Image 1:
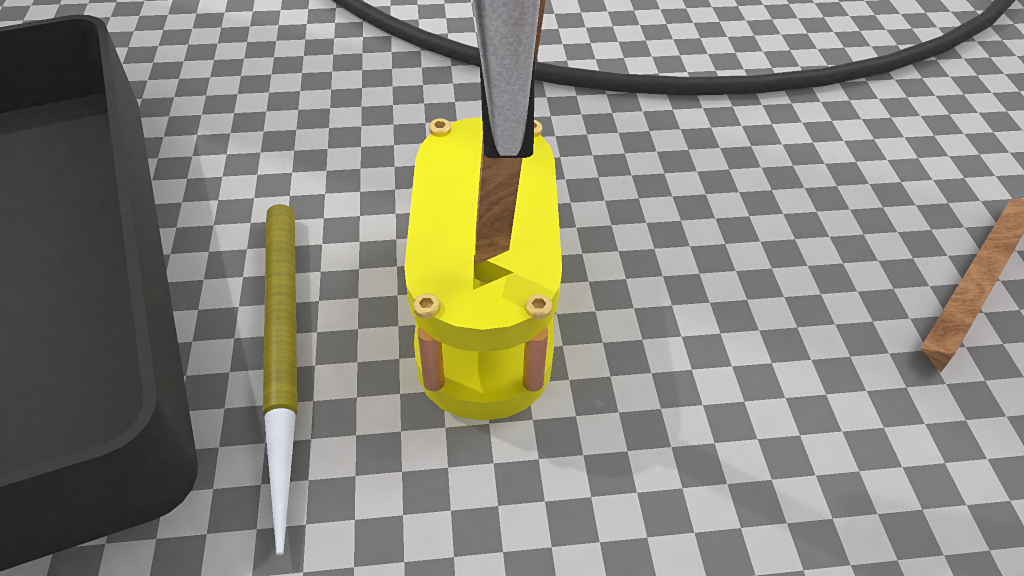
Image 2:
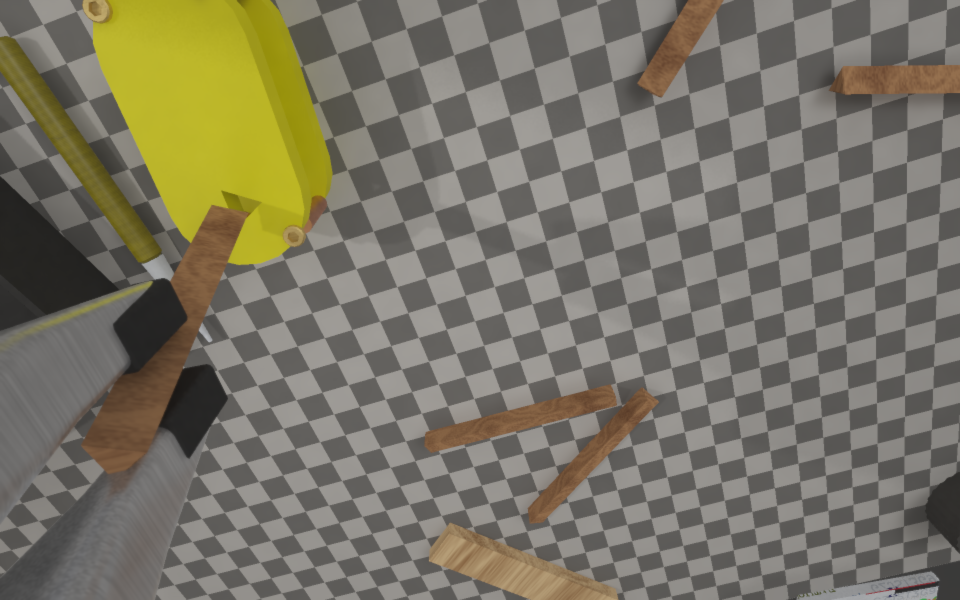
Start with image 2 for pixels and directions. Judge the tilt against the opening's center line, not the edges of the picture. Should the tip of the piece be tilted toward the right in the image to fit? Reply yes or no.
yes
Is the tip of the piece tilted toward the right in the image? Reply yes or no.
no
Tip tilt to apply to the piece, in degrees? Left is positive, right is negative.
-5°
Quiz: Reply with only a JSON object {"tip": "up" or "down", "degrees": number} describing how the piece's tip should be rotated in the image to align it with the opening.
{"tip": "down", "degrees": 10}
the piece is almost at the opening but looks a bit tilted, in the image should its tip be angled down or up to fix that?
its tip should be angled down.
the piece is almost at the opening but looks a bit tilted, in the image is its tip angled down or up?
its tip is angled up.
